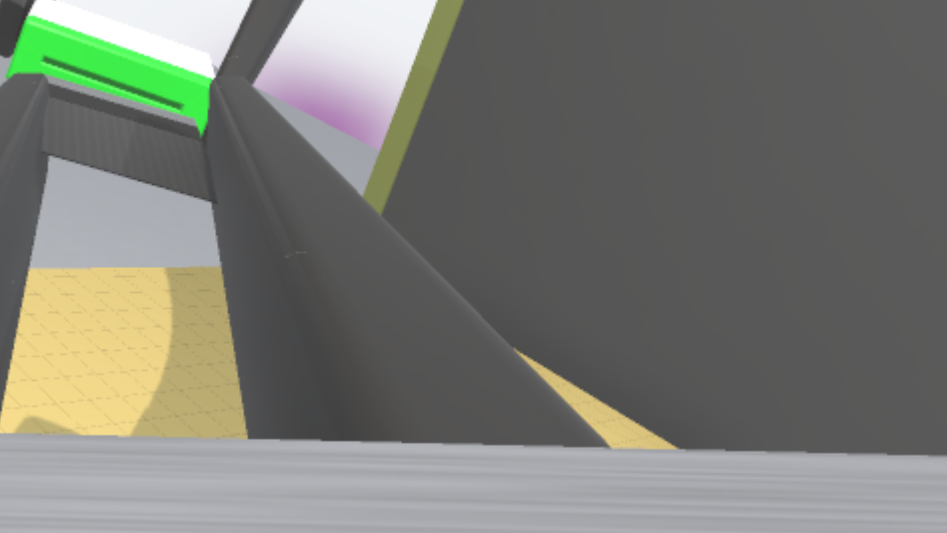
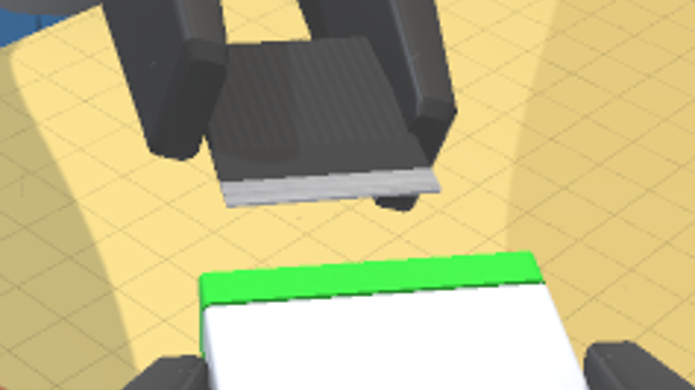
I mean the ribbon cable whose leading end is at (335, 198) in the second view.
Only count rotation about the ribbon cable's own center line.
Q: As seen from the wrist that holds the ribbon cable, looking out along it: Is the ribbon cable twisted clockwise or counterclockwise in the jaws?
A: Clockwise

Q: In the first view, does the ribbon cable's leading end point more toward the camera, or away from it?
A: Away

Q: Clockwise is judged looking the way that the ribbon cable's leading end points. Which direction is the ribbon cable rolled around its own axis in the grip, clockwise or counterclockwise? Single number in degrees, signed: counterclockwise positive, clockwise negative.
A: -17
